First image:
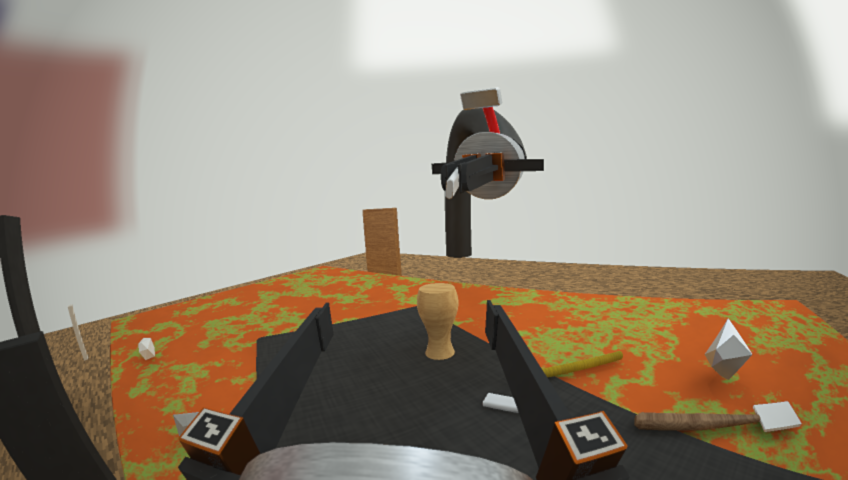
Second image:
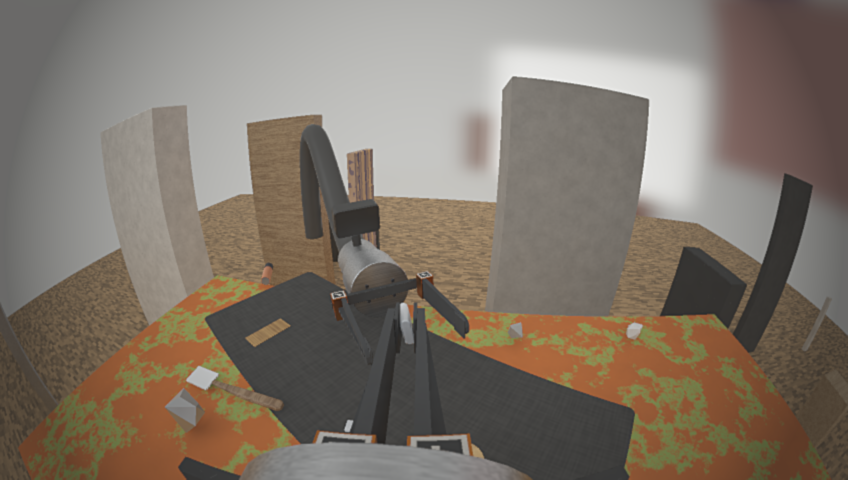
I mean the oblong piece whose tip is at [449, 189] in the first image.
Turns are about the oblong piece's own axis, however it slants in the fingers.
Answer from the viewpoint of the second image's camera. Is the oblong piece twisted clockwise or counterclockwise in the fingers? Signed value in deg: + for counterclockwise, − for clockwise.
+13
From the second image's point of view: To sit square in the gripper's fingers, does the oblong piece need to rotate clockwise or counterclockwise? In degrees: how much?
13 degrees clockwise
